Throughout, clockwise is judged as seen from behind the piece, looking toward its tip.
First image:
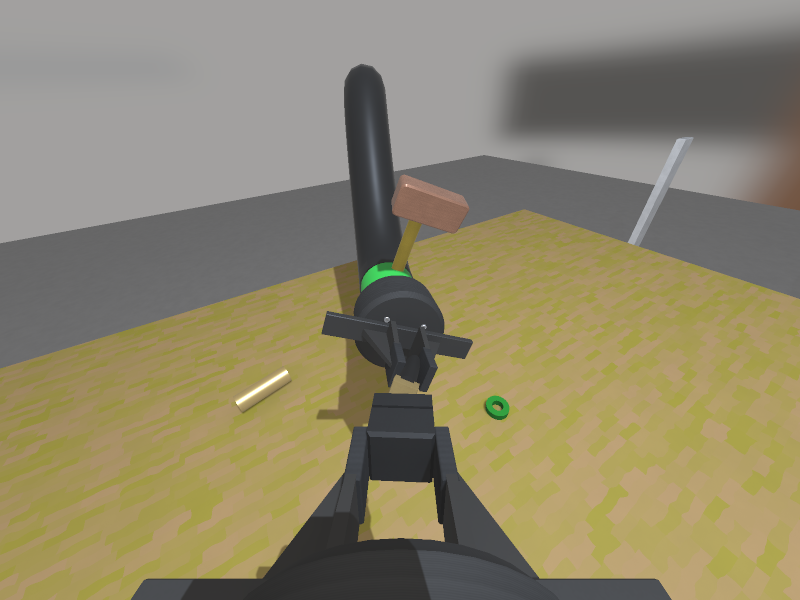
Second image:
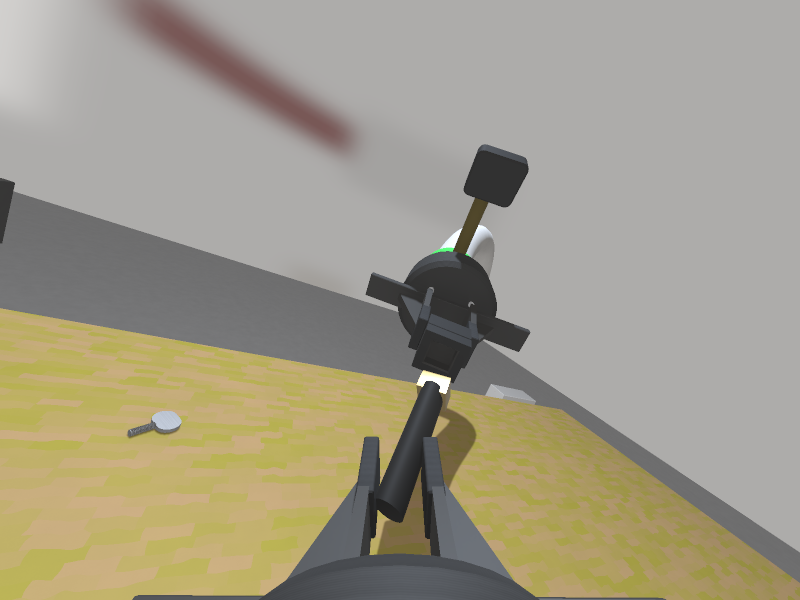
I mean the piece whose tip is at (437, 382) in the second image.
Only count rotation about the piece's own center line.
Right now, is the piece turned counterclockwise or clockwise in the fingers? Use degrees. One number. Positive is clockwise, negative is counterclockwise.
-6
